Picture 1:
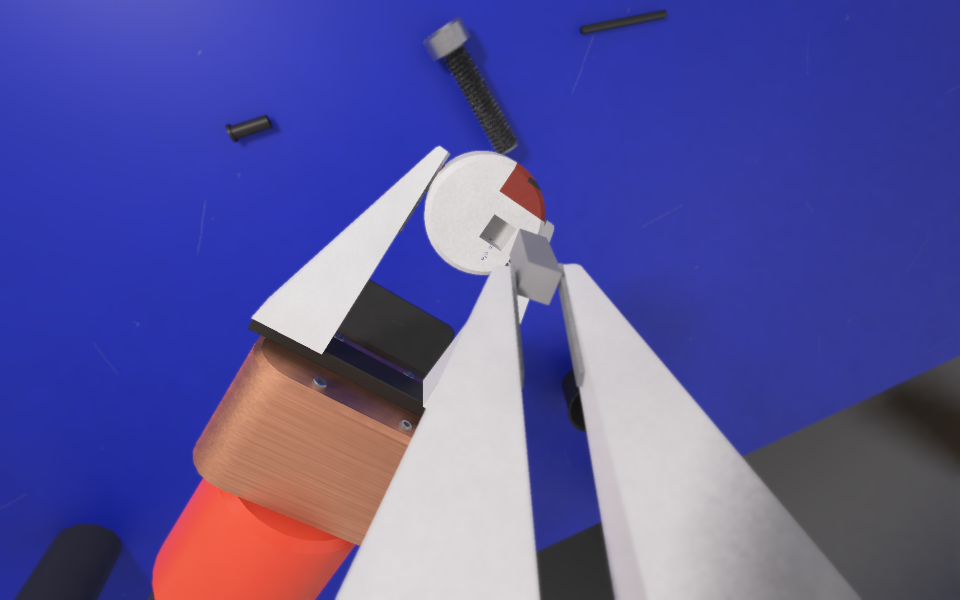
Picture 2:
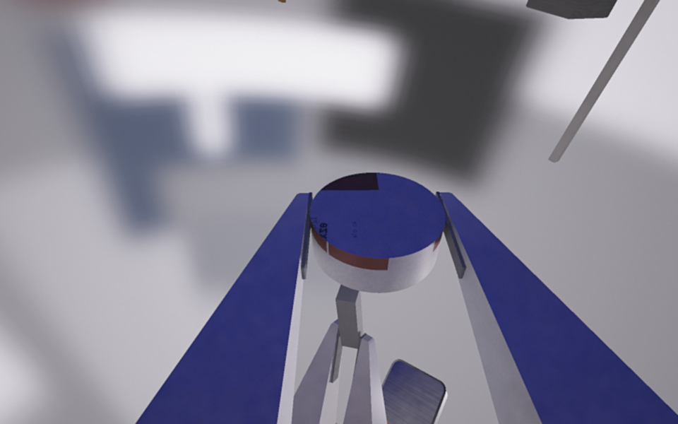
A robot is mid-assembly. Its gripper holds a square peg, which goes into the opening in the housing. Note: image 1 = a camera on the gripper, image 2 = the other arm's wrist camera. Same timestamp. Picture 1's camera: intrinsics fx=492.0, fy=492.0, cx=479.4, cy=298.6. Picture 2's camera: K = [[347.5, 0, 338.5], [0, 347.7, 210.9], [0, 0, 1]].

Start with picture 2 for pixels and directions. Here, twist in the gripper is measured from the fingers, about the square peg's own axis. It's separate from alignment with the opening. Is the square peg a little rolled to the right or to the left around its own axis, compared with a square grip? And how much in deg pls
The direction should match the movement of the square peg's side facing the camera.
right, 21°
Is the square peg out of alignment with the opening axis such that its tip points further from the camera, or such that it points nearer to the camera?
further
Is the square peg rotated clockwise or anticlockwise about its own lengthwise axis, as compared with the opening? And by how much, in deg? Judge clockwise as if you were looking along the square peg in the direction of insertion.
anticlockwise, 15°
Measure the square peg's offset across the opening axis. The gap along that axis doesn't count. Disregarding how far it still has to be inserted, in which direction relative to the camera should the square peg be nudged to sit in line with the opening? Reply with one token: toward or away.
toward
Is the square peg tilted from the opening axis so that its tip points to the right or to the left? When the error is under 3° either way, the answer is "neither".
left
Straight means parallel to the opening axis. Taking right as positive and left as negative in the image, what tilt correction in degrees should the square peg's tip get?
4°
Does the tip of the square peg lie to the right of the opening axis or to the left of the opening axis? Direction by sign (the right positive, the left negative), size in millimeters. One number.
-2
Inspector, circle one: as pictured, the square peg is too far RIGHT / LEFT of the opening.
Left
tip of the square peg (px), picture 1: [527, 246]
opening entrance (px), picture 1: [497, 232]
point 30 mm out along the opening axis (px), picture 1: [511, 258]
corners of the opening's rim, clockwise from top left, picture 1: [494, 214], [516, 229], [501, 251], [478, 236]
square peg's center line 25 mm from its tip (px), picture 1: [536, 276]
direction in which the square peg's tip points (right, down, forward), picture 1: [0.01, -0.38, 0.93]
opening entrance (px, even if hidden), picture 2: [355, 251]
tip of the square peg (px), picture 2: [347, 293]
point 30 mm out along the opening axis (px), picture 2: [353, 306]
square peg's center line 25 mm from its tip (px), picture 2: [351, 332]
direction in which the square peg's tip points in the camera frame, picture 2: [-0.08, -0.81, -0.57]
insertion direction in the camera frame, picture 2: [-0.01, -0.77, -0.63]
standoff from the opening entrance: 29 mm
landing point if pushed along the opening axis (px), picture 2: [348, 240]
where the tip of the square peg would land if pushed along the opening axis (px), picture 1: [512, 223]
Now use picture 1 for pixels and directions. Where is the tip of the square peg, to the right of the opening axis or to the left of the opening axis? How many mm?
right, 5 mm
